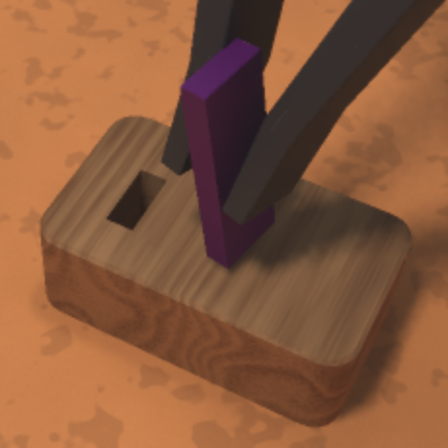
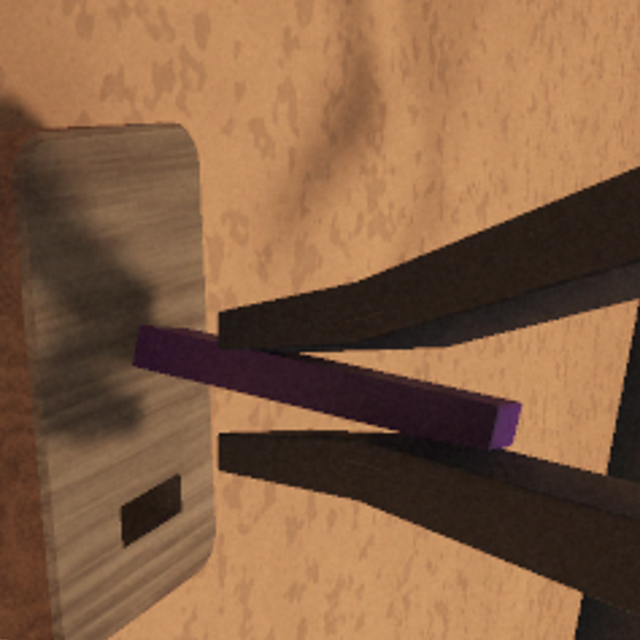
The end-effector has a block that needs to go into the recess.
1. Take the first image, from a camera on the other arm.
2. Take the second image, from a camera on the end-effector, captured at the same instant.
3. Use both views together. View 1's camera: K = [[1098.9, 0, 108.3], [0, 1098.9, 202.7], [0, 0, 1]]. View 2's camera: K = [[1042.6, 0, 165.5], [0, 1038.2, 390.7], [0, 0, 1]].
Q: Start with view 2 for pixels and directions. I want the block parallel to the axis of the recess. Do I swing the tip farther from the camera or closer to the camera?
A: farther

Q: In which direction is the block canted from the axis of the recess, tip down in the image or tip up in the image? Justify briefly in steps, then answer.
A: Tip at [161, 346]
30 mm back along its center line: [364, 394]
If it were straight, that would be at [361, 365]
The difference has a component of 26.4 px down in the image
At about 7.89 px/mm, that's 26.4 / 7.89 = 3.3 mm
Its rear end leans asin(3.3 / 30) = 6° that way, so its tip points up in the image
=> up

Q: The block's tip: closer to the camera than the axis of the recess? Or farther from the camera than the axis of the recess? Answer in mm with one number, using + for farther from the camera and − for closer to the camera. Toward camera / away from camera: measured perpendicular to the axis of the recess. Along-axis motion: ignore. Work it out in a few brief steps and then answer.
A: View 2: tip at [161, 346], recess at [152, 509]
View 1: tip at [241, 239], recess at [136, 199]
Let g be the gap along the axis, d the offset away from view 2's camera, and s the offset downward in view 2
s ≈ -23.4 mm
In view 2 it looks -3.1 mm out along the axis: 0.84 g + 0.53 d + 0.05 s = -3.1
In view 1 it looks -8.0 mm out along the axis: 0.64 g - 0.51 d + 0.58 s = -8.0
Solving: g = 2.6 mm, d = -7.7 mm
=> -7.7

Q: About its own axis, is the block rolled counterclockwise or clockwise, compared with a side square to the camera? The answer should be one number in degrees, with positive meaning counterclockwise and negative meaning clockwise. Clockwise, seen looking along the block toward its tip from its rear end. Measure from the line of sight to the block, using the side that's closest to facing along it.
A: +5

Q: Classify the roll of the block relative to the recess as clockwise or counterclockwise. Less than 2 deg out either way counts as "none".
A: clockwise

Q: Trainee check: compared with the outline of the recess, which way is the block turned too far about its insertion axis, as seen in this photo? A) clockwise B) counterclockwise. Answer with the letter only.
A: A

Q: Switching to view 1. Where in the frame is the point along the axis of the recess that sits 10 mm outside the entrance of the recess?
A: [137, 168]

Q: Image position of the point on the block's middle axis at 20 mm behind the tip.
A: [233, 174]

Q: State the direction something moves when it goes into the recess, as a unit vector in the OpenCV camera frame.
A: [0.01, 0.63, 0.77]

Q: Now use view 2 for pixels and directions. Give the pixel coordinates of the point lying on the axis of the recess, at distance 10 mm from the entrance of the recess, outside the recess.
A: [210, 520]

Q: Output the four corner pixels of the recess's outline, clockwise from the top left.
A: [119, 507], [180, 472], [182, 511], [122, 549]

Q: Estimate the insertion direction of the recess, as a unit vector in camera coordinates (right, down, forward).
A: [-0.84, -0.10, 0.54]

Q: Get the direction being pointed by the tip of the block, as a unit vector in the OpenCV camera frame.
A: [-0.86, -0.22, 0.45]

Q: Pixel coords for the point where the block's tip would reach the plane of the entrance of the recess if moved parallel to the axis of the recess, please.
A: [146, 345]

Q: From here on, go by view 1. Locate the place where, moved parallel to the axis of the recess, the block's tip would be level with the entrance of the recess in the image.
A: [240, 247]

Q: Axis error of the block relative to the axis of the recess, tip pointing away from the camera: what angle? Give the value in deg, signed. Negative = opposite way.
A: 0

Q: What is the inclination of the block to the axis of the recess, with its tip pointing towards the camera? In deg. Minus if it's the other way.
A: 0

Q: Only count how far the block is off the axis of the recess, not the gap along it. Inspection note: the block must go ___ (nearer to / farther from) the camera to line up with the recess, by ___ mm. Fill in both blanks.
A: Farther from, 10.9 mm
